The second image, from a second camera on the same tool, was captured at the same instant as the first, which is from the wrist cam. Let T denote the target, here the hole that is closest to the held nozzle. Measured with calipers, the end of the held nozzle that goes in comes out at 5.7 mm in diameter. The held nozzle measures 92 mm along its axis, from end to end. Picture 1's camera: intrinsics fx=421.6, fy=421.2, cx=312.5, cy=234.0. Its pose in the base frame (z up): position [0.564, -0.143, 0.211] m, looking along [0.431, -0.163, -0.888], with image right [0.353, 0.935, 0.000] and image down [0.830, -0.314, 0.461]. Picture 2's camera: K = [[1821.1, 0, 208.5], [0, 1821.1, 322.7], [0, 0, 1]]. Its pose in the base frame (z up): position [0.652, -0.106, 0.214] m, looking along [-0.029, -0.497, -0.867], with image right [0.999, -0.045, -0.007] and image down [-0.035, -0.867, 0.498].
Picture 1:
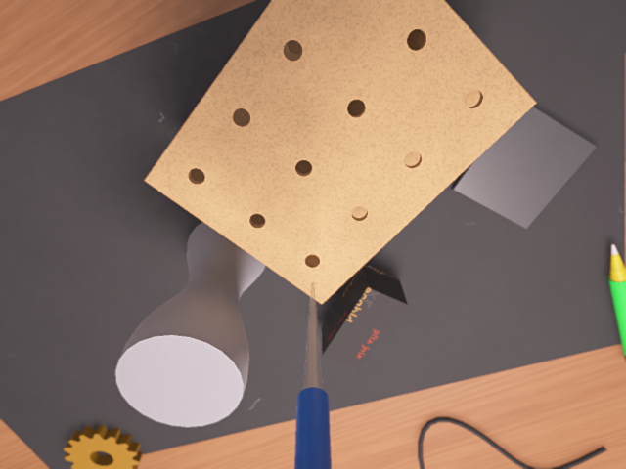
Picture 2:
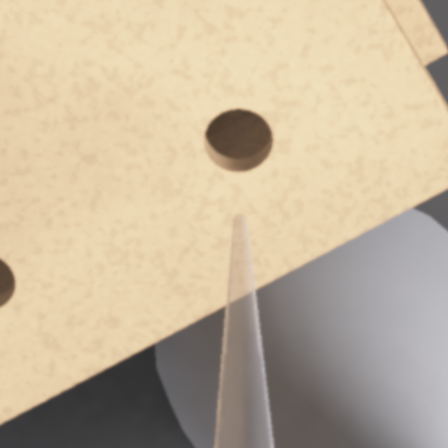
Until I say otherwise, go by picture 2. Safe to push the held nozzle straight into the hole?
Yes. It's lined up and straight, so slide it straight in.
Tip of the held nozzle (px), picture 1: (312,283)
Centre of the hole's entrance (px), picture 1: (312,261)
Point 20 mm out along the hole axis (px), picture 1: (312,288)
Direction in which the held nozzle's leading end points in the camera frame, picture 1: [0.00, -0.46, 0.89]
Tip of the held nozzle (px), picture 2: (240,218)
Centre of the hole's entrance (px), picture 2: (238,140)
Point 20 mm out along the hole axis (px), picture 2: (240,238)
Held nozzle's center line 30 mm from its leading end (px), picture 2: (243,407)
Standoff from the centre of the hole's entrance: 17 mm
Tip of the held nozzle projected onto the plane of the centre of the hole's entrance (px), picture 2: (238,138)
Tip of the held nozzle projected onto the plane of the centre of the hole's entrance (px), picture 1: (312,261)
